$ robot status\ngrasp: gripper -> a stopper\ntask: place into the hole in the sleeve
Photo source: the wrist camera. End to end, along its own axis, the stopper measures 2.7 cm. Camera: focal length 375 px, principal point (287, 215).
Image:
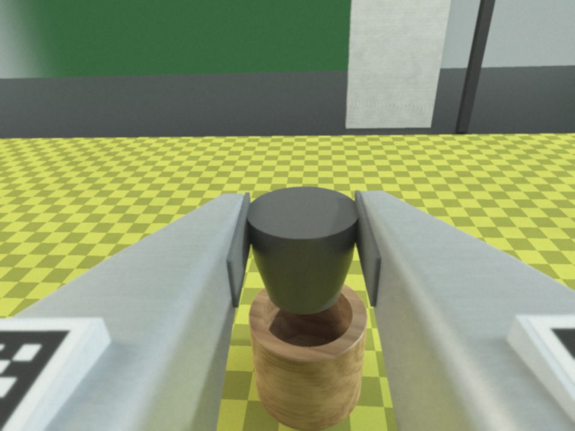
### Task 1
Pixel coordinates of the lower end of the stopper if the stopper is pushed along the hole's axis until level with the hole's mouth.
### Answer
(304, 317)
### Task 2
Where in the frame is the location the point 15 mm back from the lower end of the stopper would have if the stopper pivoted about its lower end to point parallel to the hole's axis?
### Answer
(303, 248)
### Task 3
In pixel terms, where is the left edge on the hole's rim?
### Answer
(263, 311)
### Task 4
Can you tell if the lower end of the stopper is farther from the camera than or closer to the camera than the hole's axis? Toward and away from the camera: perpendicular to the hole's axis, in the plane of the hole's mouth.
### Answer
closer
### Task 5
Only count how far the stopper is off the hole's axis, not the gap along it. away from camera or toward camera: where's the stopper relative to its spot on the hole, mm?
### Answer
toward camera, 2.7 mm
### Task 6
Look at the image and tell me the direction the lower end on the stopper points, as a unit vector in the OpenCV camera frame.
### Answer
[0.03, 0.88, 0.47]
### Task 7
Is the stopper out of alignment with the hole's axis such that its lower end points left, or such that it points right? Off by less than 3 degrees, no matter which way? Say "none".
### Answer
none
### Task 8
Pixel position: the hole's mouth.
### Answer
(307, 311)
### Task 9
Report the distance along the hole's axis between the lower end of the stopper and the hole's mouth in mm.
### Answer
12.0 mm
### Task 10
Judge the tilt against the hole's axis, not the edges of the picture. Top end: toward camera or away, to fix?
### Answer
toward
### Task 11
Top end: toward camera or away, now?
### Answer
away
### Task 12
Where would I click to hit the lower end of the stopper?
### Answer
(303, 288)
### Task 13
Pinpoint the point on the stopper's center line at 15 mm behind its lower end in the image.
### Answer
(303, 247)
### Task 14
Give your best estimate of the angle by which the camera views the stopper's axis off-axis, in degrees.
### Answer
51
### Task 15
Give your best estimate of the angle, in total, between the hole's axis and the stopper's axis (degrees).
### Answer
2
